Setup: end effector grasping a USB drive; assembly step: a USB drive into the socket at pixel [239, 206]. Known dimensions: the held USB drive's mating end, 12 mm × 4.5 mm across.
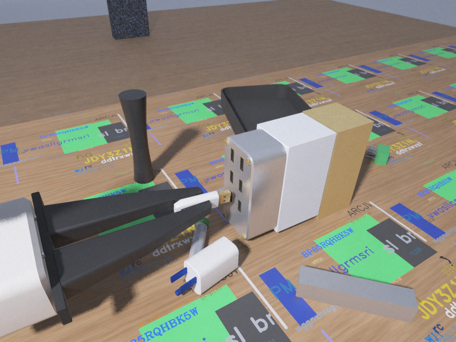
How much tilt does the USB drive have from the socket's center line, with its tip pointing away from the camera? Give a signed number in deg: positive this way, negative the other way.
-4
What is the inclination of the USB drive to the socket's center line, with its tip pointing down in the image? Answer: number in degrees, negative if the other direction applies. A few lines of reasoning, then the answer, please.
Tip at [229, 195]
50 mm back along its center line: [175, 209]
If it were straight, that would be at [178, 213]
The difference has a component of 4.8 px up in the image
At about 1.18 px/mm, that's 4.8 / 1.18 = 4.1 mm
Its back end leans asin(4.1 / 50) = 5° that way, so its tip points down in the image
=> 5
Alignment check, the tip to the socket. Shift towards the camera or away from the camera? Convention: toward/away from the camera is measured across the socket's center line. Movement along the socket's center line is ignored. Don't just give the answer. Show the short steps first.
Tip at [229, 195], socket at [239, 206]
Gap along the axis ≈ 8.0 mm
Pushed straight in, it lands at [236, 192]
Its miss has a component of 1.9 px towards the camera
Scale that way ≈ 0.46 px/mm
Offset = 1.9 / 0.46 = 4.1 mm
=> away
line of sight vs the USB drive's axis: 71 degrees
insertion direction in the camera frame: [0.87, -0.27, 0.42]
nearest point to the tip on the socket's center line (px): [232, 208]
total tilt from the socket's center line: 6 degrees
